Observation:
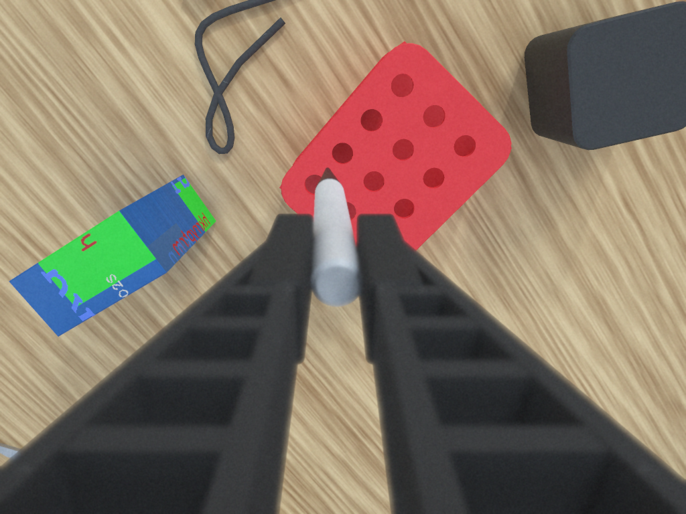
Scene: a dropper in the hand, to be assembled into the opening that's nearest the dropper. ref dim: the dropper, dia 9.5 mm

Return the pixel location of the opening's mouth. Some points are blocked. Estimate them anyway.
(342, 153)
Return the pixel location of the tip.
(327, 169)
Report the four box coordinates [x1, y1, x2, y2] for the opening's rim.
[331, 142, 353, 164]
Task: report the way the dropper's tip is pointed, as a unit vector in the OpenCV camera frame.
[-0.03, -0.34, 0.94]
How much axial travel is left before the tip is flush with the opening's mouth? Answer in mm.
Unclear when looking along the axis: about 12 to 35 mm. A look from the side would settle it.
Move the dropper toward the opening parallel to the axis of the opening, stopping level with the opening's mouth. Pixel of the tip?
(330, 159)
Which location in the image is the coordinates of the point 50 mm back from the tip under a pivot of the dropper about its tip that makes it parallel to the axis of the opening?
(319, 198)
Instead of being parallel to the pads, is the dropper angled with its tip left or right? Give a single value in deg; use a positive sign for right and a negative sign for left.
-2
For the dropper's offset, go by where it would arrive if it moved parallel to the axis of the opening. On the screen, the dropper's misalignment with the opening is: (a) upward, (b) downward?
(b) downward
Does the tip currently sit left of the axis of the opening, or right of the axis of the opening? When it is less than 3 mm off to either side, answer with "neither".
Left
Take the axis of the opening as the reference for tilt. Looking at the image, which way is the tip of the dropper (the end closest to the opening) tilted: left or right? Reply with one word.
left
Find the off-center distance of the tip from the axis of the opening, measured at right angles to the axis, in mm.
6 mm
